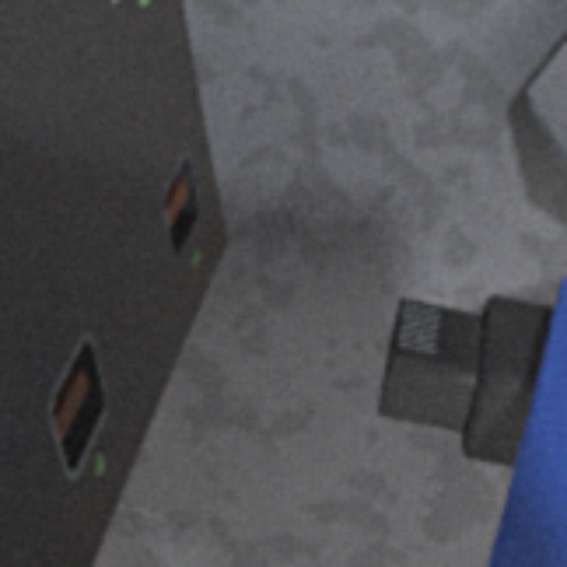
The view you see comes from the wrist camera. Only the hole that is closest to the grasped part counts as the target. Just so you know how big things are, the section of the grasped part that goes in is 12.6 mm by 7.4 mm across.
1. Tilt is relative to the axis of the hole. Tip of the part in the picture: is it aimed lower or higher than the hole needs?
higher
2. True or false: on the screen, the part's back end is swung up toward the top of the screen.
False
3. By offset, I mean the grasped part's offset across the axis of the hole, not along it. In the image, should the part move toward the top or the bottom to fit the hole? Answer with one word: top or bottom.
bottom
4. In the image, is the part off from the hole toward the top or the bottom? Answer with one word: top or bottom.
top
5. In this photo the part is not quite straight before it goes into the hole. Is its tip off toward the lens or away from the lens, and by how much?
Toward the lens, 11°
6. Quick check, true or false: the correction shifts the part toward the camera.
True
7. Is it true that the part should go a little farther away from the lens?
No
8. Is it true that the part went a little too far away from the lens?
Yes
